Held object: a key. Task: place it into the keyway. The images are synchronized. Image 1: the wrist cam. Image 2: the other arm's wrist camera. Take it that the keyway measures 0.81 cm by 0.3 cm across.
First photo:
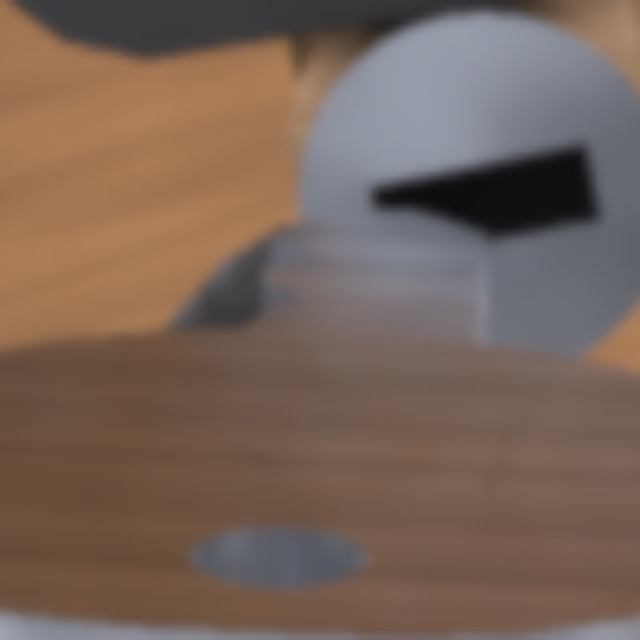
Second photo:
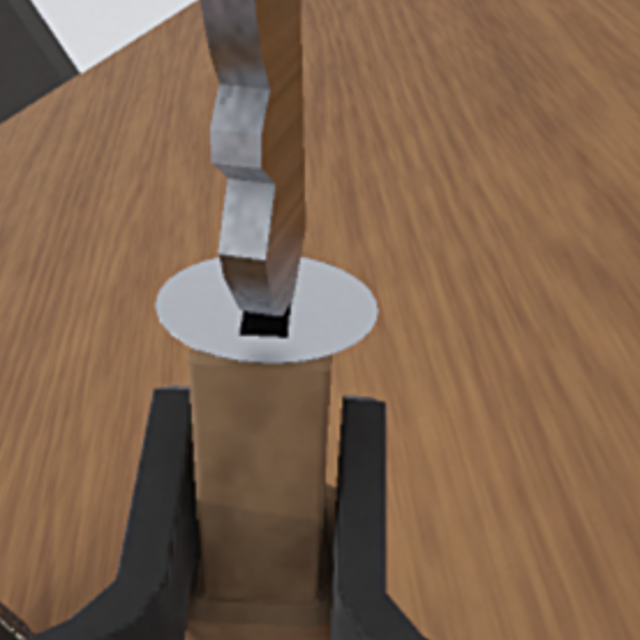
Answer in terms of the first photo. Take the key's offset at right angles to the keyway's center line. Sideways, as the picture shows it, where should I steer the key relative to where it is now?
Further right
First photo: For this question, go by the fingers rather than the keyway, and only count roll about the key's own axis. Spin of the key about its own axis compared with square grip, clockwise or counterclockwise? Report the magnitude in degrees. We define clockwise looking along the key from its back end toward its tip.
0 deg
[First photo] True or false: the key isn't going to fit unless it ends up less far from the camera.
True
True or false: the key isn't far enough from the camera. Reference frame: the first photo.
False
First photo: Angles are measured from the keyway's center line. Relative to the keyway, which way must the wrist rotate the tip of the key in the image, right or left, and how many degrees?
Left, 2 degrees
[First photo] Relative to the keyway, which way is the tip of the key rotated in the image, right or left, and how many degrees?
Right, 2 degrees
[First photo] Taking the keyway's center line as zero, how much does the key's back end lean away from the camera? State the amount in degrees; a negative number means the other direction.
-3
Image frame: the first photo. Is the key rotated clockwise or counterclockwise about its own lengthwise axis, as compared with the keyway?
clockwise
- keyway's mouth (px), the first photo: [486, 202]
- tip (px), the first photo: [382, 245]
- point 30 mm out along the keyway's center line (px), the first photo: [479, 510]
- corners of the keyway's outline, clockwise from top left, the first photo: [368, 185], [587, 141], [602, 219], [386, 262]
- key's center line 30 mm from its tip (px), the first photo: [307, 524]
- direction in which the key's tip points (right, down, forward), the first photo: [0.00, -0.40, 0.92]
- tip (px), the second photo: [267, 303]
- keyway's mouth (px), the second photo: [268, 304]
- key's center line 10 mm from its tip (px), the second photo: [257, 124]
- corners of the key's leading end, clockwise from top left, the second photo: [252, 290], [294, 296], [282, 316], [239, 309]
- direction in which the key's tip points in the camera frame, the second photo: [-0.02, 0.73, 0.68]
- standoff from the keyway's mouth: 2.2 mm
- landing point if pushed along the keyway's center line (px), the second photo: [267, 336]
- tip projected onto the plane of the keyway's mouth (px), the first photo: [384, 228]
